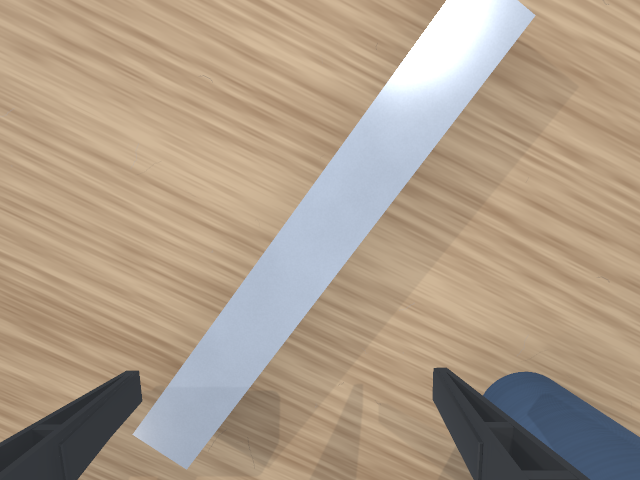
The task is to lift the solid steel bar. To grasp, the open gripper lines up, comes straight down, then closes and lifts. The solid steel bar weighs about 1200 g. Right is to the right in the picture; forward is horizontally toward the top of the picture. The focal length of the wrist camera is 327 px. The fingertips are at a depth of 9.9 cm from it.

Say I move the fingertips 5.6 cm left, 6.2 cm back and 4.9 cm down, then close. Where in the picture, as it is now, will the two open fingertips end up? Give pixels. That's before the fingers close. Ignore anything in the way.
(93, 443) and (275, 442)

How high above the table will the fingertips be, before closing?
1.4 cm

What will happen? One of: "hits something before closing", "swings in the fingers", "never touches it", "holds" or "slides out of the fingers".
slides out of the fingers
